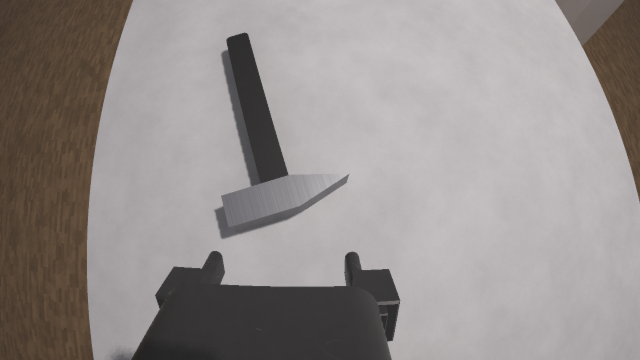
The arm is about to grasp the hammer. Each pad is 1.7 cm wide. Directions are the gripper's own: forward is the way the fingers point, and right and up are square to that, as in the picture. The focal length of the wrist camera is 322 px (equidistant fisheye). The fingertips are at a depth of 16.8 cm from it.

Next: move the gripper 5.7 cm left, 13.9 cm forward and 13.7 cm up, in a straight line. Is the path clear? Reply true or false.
true

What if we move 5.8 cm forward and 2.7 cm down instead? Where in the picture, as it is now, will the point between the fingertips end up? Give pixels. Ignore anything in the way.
(291, 253)

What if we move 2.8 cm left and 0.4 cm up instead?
(231, 258)
